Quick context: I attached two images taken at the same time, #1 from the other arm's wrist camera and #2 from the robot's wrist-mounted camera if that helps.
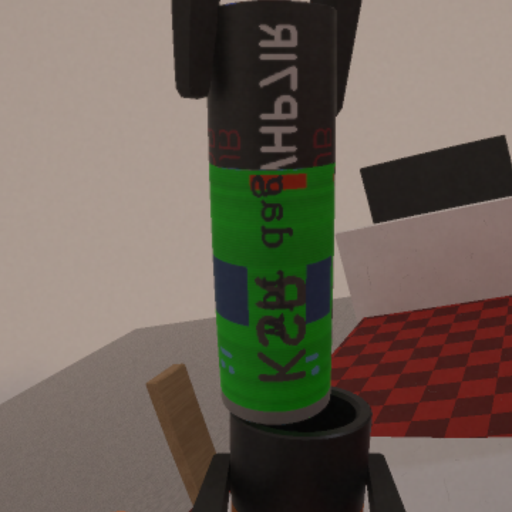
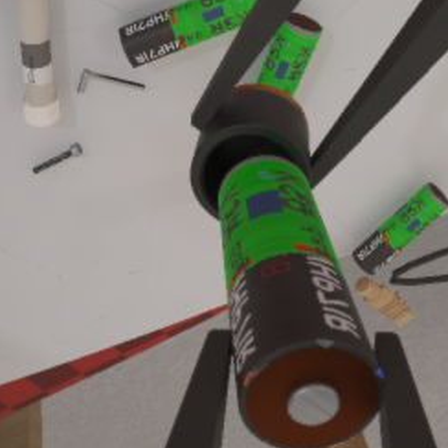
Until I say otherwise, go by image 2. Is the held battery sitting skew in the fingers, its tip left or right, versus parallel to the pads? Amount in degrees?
Left, 8.9°
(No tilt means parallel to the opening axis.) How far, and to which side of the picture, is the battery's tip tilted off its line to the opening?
6.9° to the left
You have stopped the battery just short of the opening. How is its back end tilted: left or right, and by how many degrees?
Right, 6.9°
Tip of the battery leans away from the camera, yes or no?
Yes
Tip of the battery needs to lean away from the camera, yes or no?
No
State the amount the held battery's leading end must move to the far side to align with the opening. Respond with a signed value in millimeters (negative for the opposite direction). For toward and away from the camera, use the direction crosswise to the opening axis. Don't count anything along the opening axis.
-3
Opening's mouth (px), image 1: (301, 406)
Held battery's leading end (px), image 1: (275, 395)
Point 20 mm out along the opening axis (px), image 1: (304, 305)
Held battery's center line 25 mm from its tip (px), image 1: (273, 273)
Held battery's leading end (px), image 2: (264, 198)
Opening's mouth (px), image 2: (249, 180)
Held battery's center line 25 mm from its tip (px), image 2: (276, 251)
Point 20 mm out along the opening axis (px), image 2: (244, 229)
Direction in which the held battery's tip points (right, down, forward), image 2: [-0.16, -0.29, 0.94]
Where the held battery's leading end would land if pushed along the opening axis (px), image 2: (265, 194)
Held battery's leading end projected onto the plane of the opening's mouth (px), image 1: (275, 403)
